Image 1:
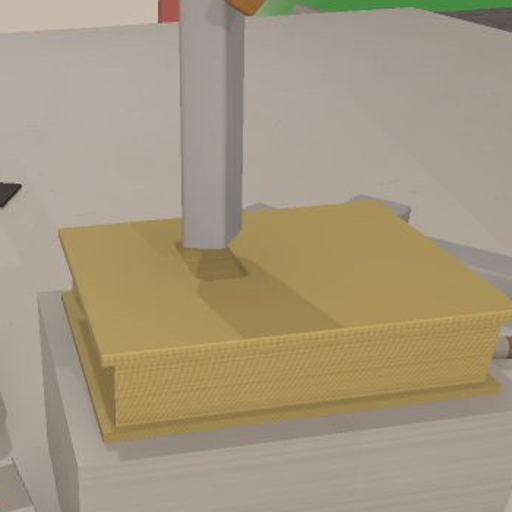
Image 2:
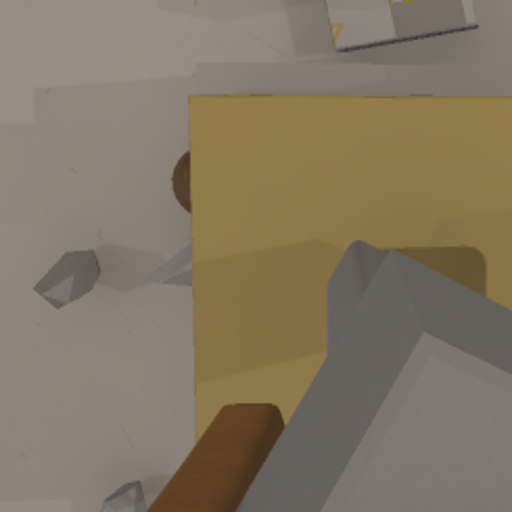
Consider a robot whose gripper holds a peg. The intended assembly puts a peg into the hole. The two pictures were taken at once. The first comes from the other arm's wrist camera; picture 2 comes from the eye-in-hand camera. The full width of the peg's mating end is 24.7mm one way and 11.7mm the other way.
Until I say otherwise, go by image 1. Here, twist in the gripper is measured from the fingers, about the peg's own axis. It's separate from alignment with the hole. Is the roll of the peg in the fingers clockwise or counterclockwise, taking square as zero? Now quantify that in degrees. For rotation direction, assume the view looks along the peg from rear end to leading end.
clockwise, 30.8°
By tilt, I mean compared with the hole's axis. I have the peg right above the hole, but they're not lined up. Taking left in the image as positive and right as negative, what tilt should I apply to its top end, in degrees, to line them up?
-3.6°
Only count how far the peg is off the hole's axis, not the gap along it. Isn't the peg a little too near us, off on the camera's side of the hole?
Yes
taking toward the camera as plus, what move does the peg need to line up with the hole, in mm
-4.5 mm
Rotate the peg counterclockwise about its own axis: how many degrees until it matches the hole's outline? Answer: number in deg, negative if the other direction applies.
30.8
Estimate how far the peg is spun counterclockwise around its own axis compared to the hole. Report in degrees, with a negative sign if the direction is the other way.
-30.8
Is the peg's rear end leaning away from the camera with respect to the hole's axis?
yes
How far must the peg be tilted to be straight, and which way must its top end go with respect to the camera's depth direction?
10.0 degrees, top end toward the camera
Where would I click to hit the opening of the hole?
(210, 256)
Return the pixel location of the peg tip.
(213, 237)
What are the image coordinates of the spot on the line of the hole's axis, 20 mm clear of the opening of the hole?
(214, 190)
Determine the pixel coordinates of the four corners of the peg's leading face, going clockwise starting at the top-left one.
(180, 247), (203, 227), (243, 228), (224, 249)
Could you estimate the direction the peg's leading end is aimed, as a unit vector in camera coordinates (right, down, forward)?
[0.06, 0.93, 0.38]
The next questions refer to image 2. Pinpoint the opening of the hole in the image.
(418, 284)
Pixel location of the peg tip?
(393, 290)
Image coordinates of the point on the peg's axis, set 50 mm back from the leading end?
(424, 385)
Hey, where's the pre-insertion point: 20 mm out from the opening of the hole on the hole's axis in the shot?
(411, 312)
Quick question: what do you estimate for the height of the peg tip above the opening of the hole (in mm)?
8.0 mm
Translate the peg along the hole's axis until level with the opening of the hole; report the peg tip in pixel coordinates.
(397, 279)
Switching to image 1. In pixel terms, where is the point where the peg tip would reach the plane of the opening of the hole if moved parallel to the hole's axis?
(211, 263)
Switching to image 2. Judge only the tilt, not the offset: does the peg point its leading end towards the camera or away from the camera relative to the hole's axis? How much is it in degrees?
away, 3.5°
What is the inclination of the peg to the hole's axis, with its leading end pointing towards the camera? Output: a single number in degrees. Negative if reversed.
-3.5
